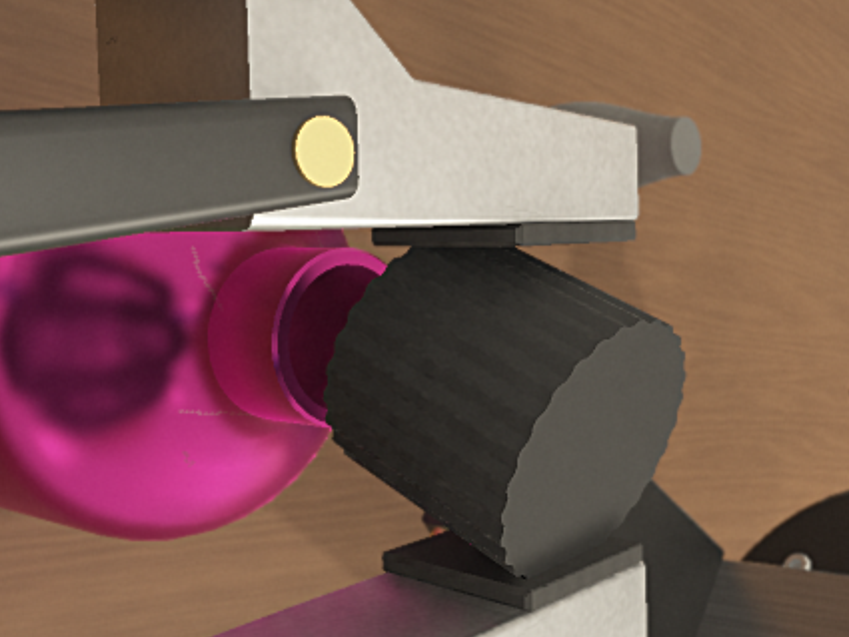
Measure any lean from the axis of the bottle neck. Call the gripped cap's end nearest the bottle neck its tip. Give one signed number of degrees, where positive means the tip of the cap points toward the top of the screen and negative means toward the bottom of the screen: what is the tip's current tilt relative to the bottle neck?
21
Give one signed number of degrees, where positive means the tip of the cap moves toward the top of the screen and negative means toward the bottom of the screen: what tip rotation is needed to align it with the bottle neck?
-21
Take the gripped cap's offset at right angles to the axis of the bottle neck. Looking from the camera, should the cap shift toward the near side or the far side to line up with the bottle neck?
Far side
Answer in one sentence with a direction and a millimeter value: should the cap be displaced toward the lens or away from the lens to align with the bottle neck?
It should be displaced 2.0 mm away from the lens.
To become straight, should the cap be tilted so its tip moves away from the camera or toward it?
It should be tilted so its tip moves away from the camera.
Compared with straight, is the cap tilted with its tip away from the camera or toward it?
It's tilted with its tip toward the camera.
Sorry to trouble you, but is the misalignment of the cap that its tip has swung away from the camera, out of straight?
No
